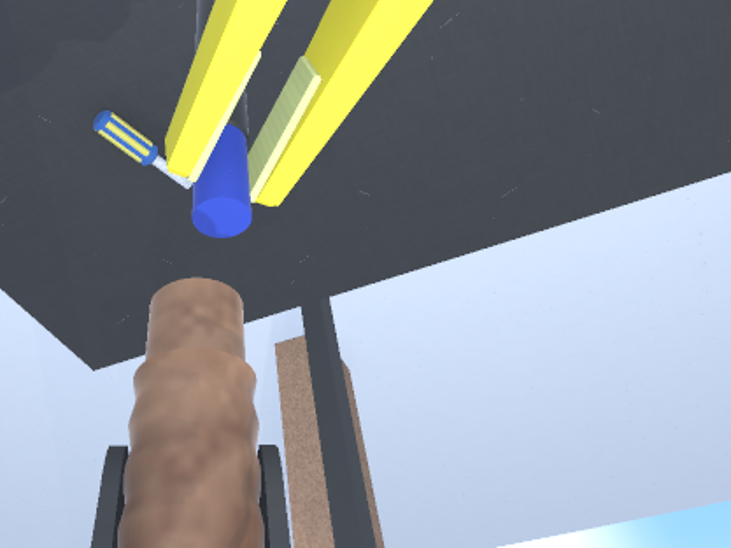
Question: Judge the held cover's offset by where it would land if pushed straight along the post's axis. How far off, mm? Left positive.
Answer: 4.9 mm
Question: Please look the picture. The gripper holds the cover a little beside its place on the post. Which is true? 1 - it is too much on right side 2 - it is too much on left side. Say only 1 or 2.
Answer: 2
